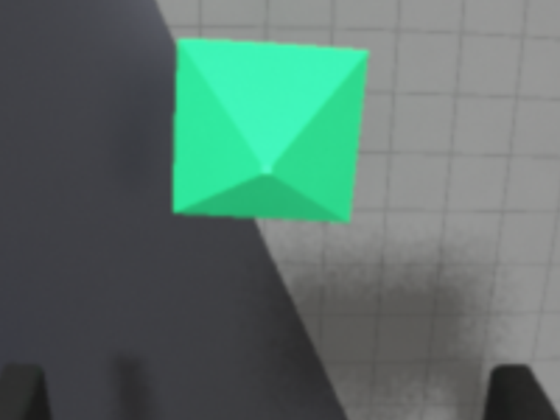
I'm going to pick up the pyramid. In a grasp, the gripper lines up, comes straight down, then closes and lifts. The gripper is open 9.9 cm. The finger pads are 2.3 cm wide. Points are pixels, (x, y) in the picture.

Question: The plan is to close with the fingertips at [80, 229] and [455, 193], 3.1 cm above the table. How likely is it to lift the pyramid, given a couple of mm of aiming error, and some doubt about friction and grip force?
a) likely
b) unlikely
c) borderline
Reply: b
